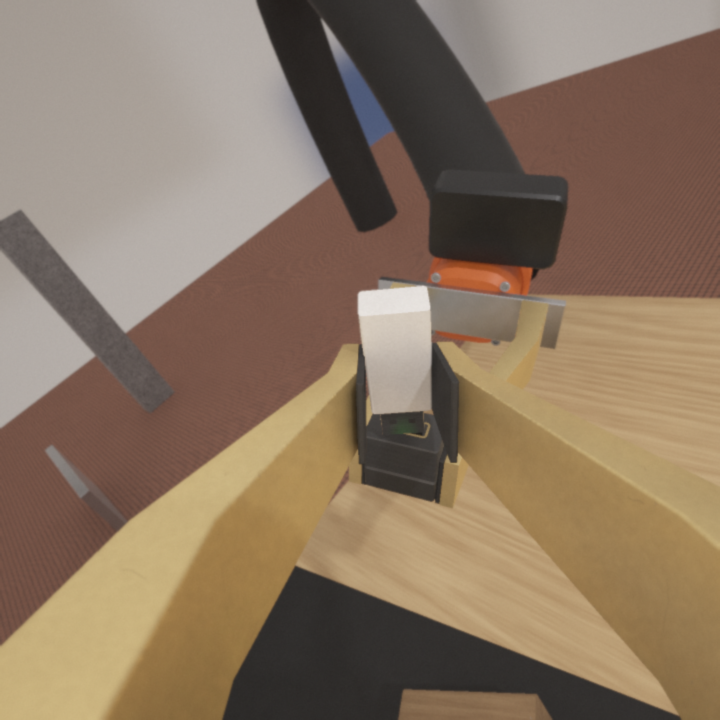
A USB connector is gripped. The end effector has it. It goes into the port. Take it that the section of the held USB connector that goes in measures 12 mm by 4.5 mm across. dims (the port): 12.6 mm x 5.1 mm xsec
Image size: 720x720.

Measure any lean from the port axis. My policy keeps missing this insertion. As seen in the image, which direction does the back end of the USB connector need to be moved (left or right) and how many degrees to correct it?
Right, 3.4 degrees
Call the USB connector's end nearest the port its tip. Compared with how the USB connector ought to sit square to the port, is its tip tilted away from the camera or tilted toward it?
Away from the camera
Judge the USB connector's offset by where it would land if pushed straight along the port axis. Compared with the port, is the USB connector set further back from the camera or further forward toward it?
Further forward
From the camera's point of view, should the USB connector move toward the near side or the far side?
Toward the far side.
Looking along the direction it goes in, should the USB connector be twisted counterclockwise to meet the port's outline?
No.
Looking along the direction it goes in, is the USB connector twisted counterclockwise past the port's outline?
Yes.
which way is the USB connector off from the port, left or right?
left
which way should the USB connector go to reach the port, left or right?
right
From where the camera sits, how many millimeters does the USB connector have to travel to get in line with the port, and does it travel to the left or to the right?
0.8 mm, to the right
